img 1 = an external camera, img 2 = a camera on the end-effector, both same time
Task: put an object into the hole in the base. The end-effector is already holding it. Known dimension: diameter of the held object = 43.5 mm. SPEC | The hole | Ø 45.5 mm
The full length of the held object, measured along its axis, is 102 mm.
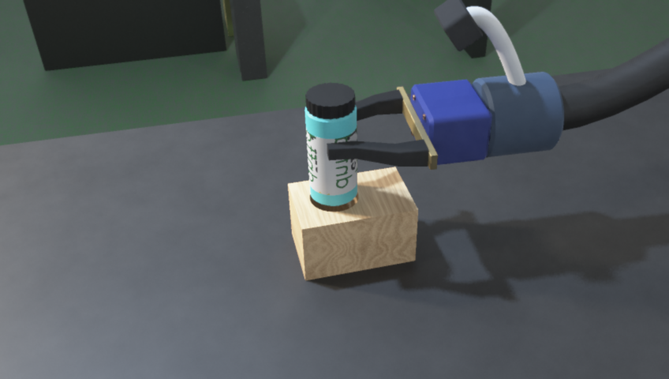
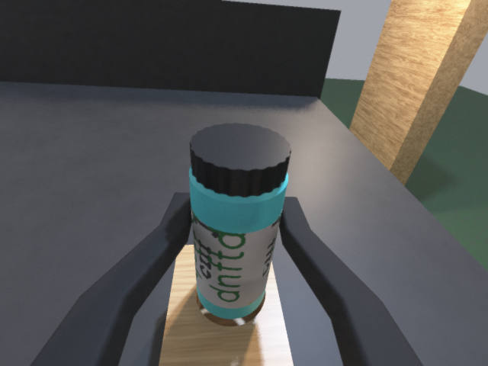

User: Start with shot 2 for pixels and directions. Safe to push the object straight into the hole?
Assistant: Yes. It's lined up and straight, so slide it straight in.

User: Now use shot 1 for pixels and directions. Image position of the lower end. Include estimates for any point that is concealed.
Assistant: (333, 192)

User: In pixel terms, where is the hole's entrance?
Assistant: (334, 196)

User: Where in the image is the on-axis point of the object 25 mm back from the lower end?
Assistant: (333, 170)

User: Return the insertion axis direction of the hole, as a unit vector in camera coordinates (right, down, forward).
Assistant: [0.02, 0.80, 0.60]

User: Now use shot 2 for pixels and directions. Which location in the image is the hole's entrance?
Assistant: (231, 289)

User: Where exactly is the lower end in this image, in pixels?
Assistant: (231, 285)

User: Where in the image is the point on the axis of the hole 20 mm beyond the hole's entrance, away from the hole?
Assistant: (232, 271)

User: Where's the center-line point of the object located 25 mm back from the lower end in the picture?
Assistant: (232, 261)

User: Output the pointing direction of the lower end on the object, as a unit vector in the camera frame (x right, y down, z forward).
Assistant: [-0.07, 0.82, 0.57]

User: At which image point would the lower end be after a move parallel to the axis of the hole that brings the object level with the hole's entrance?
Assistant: (231, 289)

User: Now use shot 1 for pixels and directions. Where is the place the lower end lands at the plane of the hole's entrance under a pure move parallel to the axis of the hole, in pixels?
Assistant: (334, 196)
